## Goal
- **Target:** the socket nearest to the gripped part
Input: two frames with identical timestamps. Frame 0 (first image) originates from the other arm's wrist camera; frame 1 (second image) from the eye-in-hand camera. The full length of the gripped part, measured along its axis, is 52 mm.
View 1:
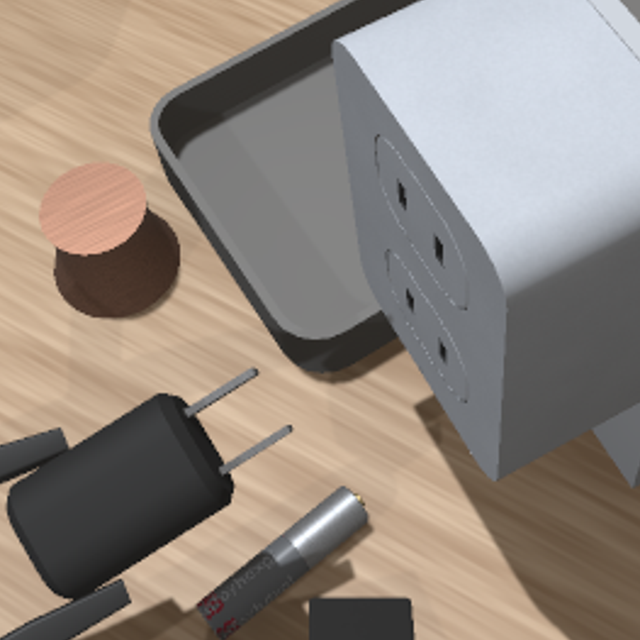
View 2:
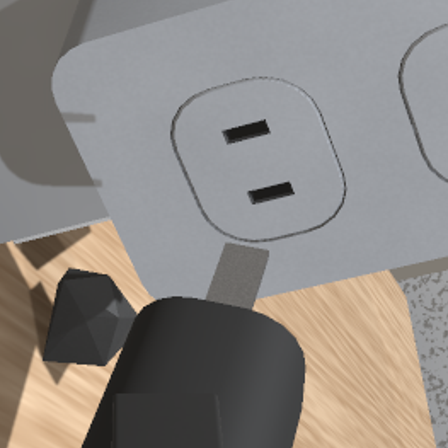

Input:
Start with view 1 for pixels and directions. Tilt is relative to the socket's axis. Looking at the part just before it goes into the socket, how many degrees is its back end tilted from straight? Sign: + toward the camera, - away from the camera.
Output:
-9°
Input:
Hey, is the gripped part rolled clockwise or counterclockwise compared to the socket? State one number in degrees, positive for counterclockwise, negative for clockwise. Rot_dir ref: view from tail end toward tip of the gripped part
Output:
-22
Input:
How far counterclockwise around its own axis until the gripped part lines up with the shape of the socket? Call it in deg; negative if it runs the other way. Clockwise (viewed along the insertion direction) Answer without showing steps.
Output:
+22
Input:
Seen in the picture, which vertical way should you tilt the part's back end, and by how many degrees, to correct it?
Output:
Up, 5°
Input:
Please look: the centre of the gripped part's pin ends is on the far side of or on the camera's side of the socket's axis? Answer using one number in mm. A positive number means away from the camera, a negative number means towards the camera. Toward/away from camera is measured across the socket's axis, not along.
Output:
+0.5
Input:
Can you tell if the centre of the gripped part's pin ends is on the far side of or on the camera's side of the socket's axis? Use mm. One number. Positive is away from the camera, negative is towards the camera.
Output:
+0.5
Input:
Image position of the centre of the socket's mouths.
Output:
(426, 326)
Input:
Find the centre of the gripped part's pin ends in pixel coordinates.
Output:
(273, 398)
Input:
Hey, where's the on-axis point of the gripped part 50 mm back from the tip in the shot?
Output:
(50, 540)
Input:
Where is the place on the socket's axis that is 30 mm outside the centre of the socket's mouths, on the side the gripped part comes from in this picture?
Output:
(289, 397)
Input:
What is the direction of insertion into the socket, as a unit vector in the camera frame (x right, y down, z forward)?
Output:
[0.88, -0.43, 0.18]
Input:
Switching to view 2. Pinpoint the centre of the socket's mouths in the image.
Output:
(258, 162)
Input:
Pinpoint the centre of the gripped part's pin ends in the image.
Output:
(246, 281)
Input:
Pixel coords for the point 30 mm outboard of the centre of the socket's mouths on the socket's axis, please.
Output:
(249, 275)
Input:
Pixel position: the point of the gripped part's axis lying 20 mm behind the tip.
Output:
(212, 381)
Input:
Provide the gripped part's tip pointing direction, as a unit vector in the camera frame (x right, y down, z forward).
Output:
[0.28, -0.54, 0.79]
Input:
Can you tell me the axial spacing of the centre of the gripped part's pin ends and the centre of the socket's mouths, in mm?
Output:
32.7 mm
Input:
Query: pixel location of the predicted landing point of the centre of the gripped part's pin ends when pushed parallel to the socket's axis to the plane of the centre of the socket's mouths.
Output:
(256, 157)
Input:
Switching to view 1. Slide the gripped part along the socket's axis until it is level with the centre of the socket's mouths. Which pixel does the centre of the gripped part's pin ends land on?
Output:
(423, 321)
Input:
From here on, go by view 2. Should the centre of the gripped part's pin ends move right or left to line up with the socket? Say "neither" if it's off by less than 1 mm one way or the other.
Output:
neither
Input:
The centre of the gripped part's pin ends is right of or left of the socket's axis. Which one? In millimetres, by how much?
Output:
Left, 0.5 mm
